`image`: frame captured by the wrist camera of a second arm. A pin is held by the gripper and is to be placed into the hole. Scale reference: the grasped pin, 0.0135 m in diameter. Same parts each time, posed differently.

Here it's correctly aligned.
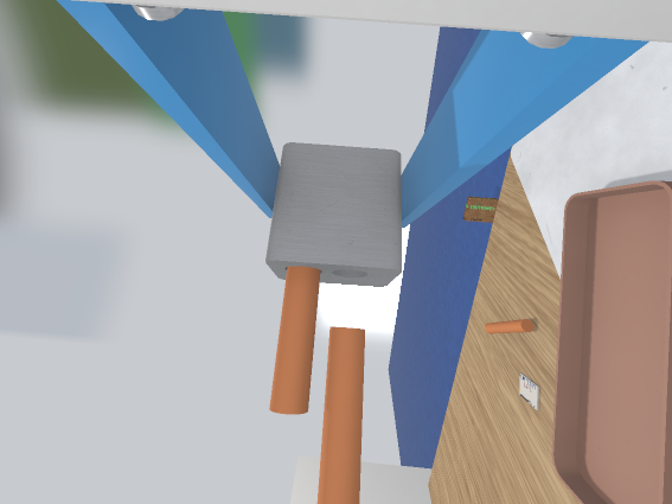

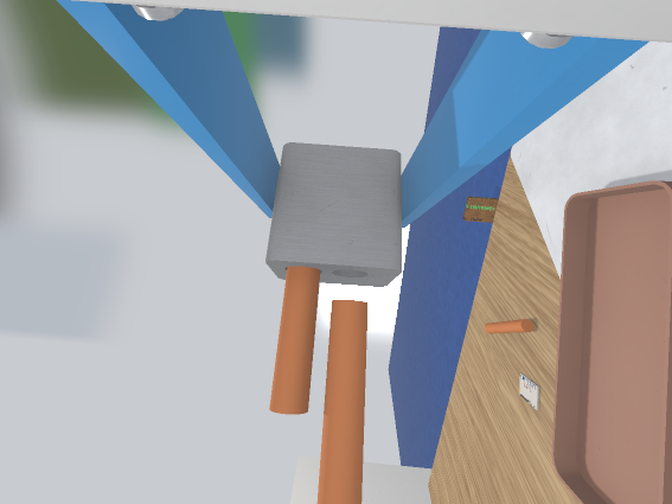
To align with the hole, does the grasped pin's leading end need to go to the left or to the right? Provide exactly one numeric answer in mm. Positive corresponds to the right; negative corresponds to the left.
-0.3

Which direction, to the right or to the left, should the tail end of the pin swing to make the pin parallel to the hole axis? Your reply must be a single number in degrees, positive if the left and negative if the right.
0
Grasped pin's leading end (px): (349,302)
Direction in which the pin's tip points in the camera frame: [0.07, -0.93, 0.36]

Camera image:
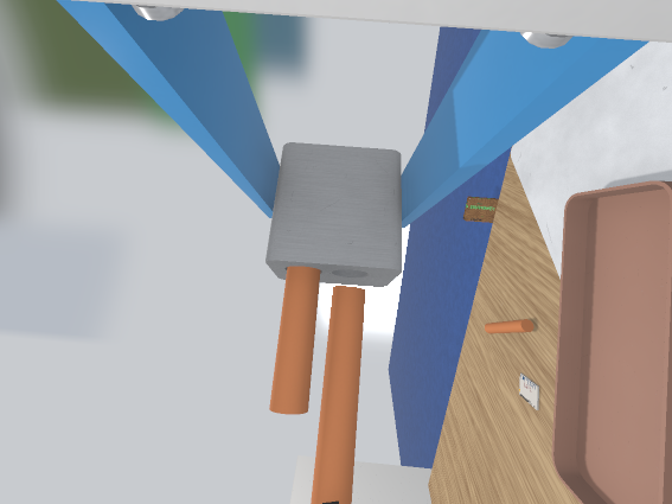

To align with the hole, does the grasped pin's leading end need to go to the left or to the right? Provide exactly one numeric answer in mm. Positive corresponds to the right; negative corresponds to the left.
0.2

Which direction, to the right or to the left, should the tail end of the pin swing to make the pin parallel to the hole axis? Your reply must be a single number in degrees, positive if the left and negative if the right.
-2
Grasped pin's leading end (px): (349,288)
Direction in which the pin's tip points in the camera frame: [0.10, -0.93, 0.35]

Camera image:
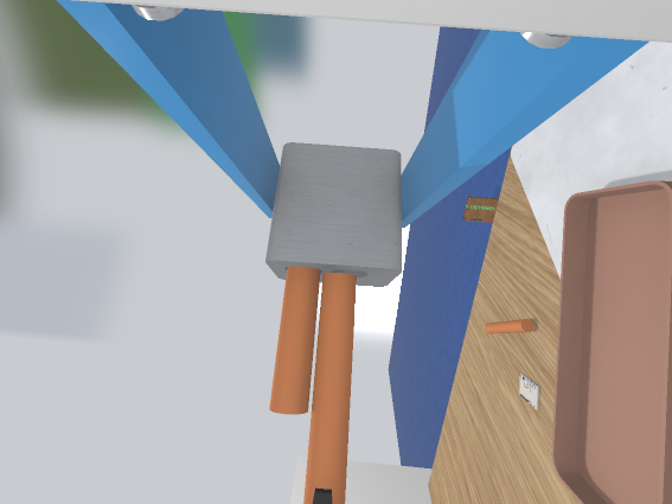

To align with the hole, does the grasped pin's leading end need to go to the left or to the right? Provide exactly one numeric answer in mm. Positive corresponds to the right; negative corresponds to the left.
4.3

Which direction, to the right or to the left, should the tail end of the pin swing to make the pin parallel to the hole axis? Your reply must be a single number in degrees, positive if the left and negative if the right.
0
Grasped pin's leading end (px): (339,275)
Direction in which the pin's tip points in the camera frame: [0.07, -0.95, 0.31]

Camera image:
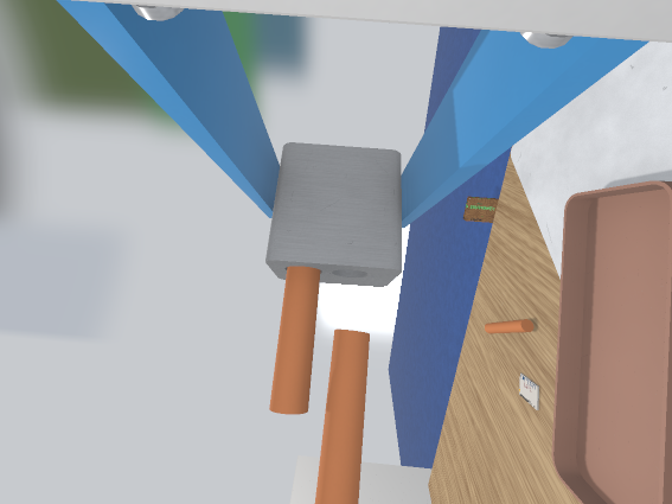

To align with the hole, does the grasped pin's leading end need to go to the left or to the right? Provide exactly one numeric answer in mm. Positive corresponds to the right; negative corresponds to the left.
-1.8

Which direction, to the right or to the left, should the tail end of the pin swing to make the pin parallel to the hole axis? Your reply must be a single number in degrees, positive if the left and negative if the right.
-3
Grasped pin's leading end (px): (352,332)
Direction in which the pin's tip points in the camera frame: [0.12, -0.90, 0.41]
